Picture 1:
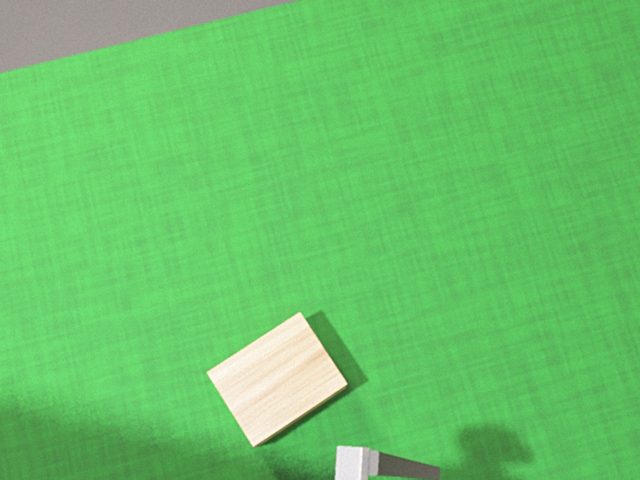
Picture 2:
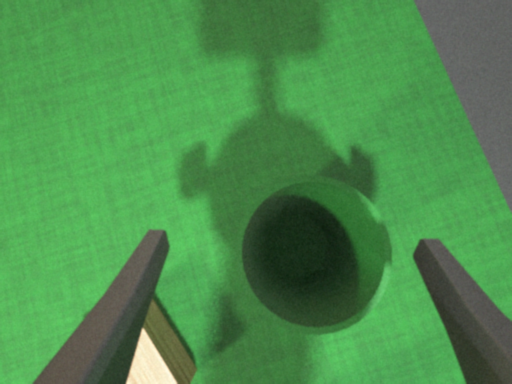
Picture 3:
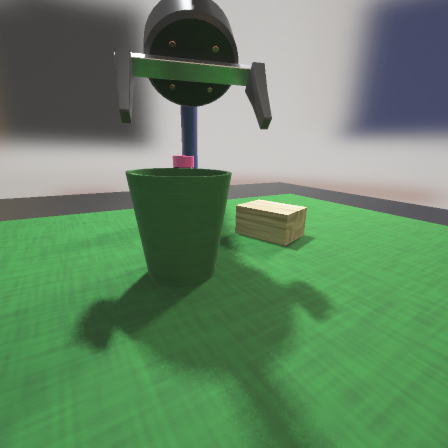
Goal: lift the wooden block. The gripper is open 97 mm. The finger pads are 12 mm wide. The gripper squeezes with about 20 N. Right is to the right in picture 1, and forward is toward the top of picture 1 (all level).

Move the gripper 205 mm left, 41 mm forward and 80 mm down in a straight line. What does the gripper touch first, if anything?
Nothing
